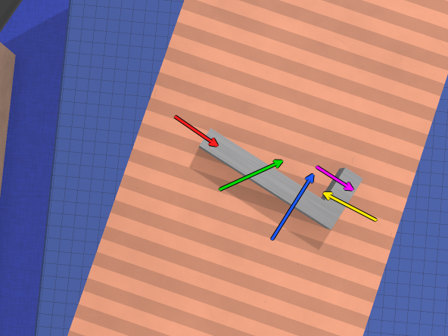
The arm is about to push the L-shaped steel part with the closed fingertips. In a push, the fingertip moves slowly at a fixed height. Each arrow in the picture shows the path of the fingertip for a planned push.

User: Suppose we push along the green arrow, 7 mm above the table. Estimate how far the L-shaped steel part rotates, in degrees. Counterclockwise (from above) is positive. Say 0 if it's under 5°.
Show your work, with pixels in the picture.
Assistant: The push goes from [220, 189] to [281, 161].
In the picture, it goes mostly right.
The center of mass is at [283, 181].
The push's line passes above the center of mass.
Pushing right, above the center of mass, turns it clockwise.
Answer: -26
